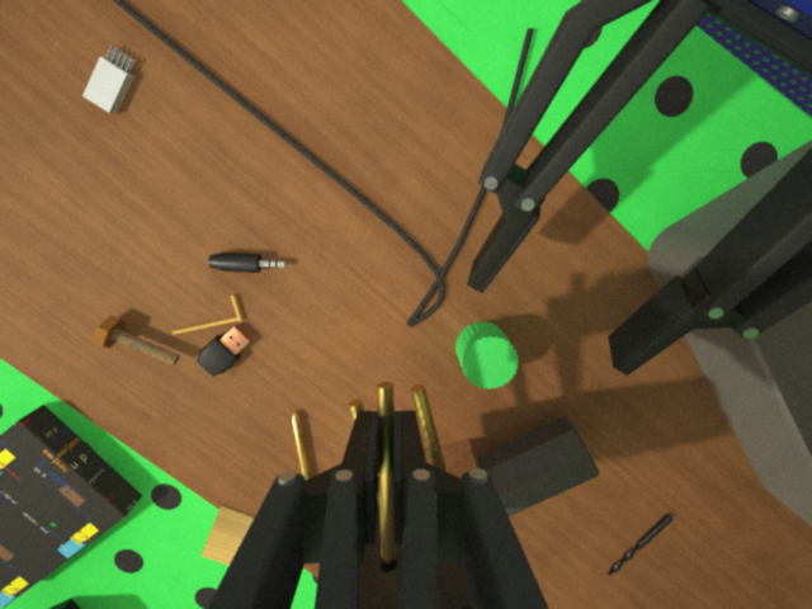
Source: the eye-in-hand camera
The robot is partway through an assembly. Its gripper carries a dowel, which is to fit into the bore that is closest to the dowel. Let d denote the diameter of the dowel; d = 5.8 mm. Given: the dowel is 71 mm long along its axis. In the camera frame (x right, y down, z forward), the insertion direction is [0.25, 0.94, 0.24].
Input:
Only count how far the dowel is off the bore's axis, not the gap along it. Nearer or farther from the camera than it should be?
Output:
farther
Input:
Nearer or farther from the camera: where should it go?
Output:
nearer
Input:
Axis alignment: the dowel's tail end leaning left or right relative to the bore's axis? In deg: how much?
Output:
right, 14°
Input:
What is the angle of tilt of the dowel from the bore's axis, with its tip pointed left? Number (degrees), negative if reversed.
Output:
14
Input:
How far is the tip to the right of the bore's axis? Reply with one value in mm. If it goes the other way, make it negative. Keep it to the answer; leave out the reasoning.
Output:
0.3
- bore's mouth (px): (388, 564)
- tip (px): (388, 561)
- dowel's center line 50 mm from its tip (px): (386, 441)
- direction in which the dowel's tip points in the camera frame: [0.01, 0.98, 0.22]
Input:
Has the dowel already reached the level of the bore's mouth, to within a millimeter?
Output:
yes
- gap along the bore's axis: 0.4 mm
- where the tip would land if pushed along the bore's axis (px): (388, 562)
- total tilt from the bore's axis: 14°
